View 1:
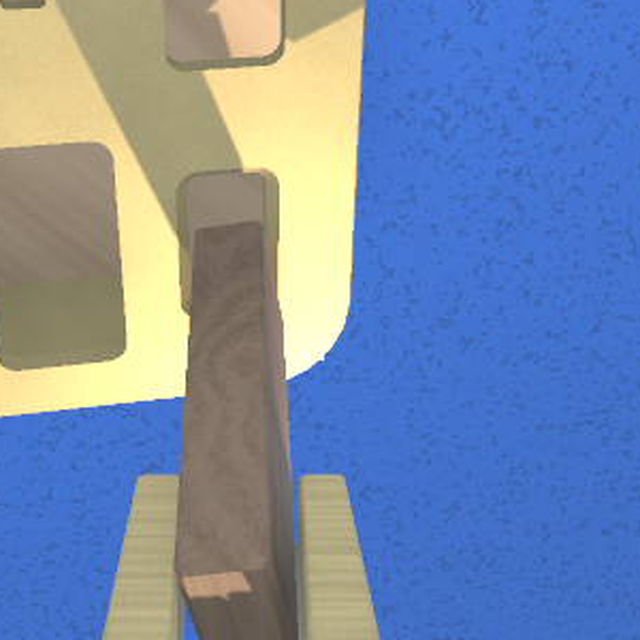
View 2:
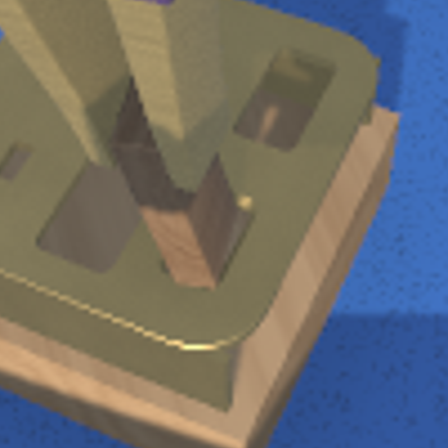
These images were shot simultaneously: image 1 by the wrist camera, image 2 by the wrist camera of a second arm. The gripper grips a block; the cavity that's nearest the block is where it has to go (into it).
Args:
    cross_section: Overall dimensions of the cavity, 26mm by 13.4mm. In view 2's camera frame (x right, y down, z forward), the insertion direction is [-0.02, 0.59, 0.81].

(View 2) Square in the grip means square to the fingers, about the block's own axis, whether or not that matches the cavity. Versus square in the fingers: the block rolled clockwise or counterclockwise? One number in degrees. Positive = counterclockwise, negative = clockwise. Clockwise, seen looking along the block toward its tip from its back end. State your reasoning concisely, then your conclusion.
Across its tip, its midline runs from (190, 244) to (224, 248)
Square in the fingers, that would run from (191, 241) to (223, 251)
So it's rolled about 10° counterclockwise
Answer: 10
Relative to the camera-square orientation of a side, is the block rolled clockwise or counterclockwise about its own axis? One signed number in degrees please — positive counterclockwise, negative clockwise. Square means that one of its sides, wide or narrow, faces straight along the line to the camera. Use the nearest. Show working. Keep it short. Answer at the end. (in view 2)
Across its tip, its midline runs from (190, 244) to (224, 248)
Square to the camera, that would run from (190, 253) to (224, 239)
So it's rolled about 34° clockwise
Answer: -34
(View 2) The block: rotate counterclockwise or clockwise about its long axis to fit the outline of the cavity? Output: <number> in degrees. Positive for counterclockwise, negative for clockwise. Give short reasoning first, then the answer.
Across its tip, its midline runs from (190, 244) to (224, 248)
Matched to the cavity, that would run from (191, 241) to (223, 251)
So it's rolled about 10° counterclockwise
Answer: -10
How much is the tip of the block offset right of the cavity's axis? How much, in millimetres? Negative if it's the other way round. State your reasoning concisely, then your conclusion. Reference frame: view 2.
Tip at (207, 246), cavity at (209, 235)
Gap along the axis ≈ 2.1 mm
Pushed straight in, it lands at (207, 251)
Its miss has a component of 2.6 px left
Scale that way ≈ 3.89 px/mm
Offset = 2.6 / 3.89 = 0.7 mm
Answer: -0.7
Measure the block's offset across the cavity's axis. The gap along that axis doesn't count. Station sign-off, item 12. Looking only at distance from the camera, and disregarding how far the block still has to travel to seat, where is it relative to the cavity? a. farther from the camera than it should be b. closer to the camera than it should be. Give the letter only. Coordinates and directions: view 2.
b
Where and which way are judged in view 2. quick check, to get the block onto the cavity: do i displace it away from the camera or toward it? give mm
away from the camera, 4.9 mm
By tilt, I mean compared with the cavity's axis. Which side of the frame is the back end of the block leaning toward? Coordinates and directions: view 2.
Left
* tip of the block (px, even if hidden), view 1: (240, 274)
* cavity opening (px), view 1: (228, 246)
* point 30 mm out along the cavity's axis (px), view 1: (257, 362)
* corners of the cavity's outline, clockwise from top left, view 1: (187, 183), (267, 176), (267, 304), (192, 311)
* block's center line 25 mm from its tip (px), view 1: (240, 388)
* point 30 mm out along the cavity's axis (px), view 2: (206, 165)
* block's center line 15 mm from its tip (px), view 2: (194, 216)
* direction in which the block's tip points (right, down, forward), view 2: [0.16, 0.55, 0.82]
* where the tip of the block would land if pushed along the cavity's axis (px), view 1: (238, 267)
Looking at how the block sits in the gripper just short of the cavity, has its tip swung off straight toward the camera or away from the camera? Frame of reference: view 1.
Its tip has swung 5° toward the camera.
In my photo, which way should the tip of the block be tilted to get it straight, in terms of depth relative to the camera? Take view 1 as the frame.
Away from the camera
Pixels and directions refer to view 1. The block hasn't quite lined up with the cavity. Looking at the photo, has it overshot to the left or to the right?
It has overshot to the right.
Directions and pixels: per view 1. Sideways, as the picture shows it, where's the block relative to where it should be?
Too far right
